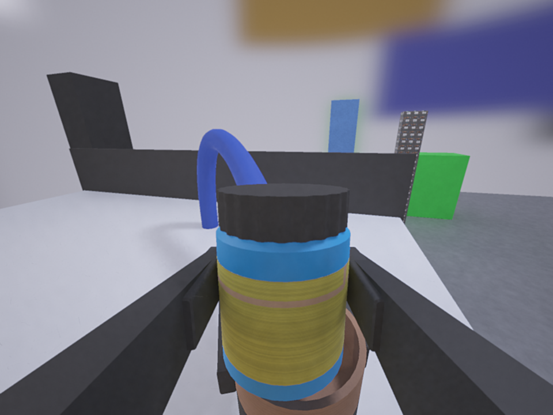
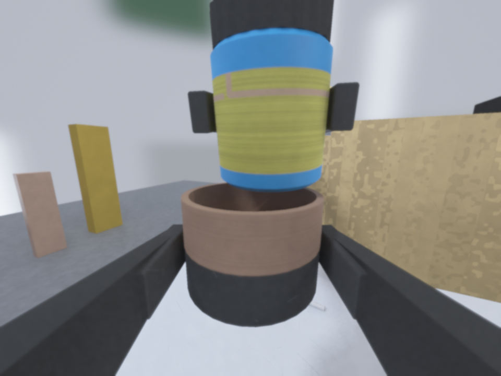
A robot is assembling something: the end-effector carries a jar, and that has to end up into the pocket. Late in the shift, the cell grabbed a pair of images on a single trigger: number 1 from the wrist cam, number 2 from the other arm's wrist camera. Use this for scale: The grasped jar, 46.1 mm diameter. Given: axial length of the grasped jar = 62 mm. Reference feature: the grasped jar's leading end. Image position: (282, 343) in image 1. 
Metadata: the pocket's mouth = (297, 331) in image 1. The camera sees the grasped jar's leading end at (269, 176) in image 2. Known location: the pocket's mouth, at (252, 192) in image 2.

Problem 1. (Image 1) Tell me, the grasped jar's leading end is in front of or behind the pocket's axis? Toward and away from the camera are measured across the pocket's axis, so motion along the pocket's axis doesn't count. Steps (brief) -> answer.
Image 1: leading end at (282, 343), pocket at (297, 331)
Image 2: leading end at (269, 176), pocket at (252, 192)
Let g be the gap along the axis, d the offset away from image 1's camera, and s the offset to the right in image 1
s ≈ -6.1 mm
In image 1 it looks -4.5 mm out along the axis: 0.65 g + 0.76 d + 0.03 s = -4.5
In image 2 it looks 7.6 mm out along the axis: 0.98 g - 0.21 d + 0.04 s = 7.6
Solving: g = 5.7 mm, d = -10.6 mm
Answer: In front

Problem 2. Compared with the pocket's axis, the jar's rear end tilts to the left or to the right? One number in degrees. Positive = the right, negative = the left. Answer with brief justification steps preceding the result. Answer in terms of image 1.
Leading end at (282, 343)
50 mm back along its center line: (282, 222)
If it were straight, that would be at (281, 229)
The difference has a component of 0.6 px to the right
At about 2.96 px/mm, that's 0.6 / 2.96 = 0.2 mm
Its rear end leans asin(0.2 / 50) = 0° that way
Answer: 0

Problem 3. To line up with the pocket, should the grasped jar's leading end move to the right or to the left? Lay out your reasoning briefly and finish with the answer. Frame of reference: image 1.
Leading end at (282, 343), pocket at (297, 331)
Gap along the axis ≈ 5.7 mm
Pushed straight in, it lands at (282, 353)
Its miss has a component of 14.2 px to the left
Scale that way ≈ 2.32 px/mm
Offset = 14.2 / 2.32 = 6.1 mm
Answer: Right

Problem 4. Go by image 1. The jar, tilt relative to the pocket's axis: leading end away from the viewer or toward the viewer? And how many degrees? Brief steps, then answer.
If it were straight, the jar would be seen about 38° from end-on
It's seen about 47° from end-on
Its rear end leans 47 - 38 = 9° away from the viewer, so its leading end points toward the viewer
Answer: 9 degrees toward

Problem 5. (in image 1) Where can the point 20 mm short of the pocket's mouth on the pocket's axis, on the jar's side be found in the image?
(297, 296)

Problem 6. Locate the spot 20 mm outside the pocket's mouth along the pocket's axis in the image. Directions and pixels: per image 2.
(252, 145)

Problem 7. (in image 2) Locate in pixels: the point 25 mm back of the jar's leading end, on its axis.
(269, 120)

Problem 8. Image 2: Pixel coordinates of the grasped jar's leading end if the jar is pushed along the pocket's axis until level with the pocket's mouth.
(269, 188)
